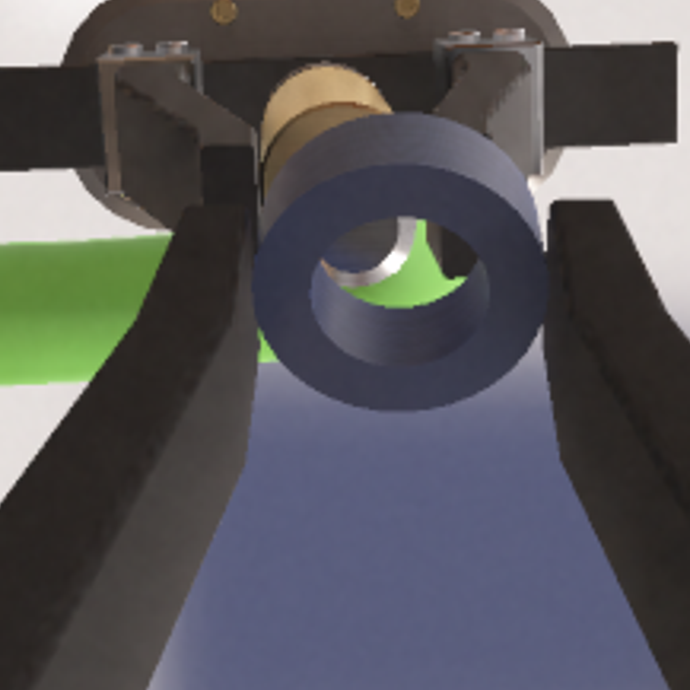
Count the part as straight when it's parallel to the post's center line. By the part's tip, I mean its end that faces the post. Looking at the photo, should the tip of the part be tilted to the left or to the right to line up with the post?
To the left.
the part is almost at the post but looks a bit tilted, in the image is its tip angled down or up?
its tip is angled up.
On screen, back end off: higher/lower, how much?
Lower, 20.1°
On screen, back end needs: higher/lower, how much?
Higher, 20.1°
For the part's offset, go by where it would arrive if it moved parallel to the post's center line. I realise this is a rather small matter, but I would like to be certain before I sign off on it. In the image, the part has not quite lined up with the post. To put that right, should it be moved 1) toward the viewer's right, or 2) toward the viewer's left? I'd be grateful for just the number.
2
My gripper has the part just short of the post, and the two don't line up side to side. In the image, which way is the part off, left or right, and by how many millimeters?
Right, 3.6 mm
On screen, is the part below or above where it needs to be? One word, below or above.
above
